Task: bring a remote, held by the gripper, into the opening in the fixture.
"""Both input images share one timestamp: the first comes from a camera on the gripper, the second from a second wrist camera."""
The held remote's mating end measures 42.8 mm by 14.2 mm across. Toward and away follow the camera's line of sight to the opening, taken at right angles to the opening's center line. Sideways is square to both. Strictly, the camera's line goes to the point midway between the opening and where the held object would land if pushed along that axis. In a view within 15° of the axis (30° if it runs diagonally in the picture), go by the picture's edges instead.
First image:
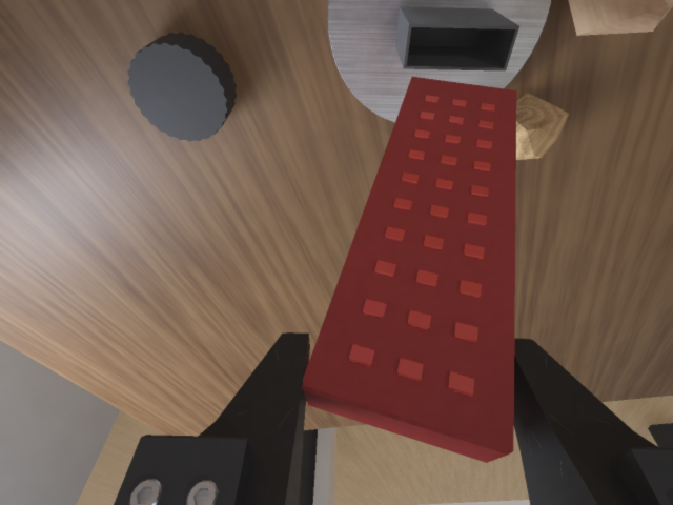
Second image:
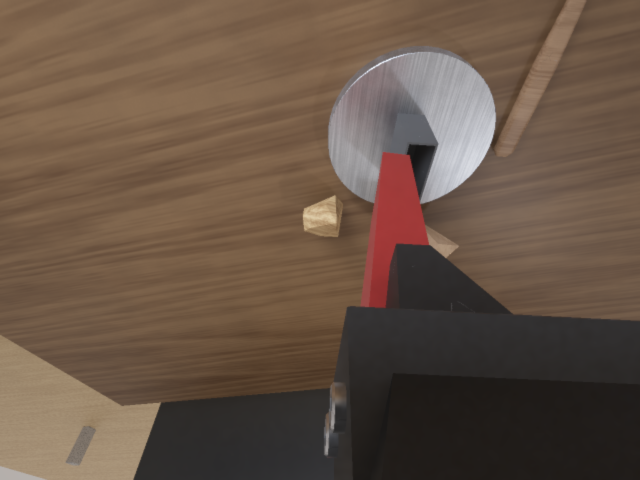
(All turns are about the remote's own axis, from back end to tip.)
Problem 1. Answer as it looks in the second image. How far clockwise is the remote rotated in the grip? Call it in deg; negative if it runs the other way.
-1

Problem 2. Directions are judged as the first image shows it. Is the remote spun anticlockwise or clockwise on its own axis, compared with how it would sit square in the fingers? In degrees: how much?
1° anticlockwise

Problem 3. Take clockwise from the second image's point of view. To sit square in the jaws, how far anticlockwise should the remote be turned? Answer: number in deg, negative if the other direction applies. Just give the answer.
-1
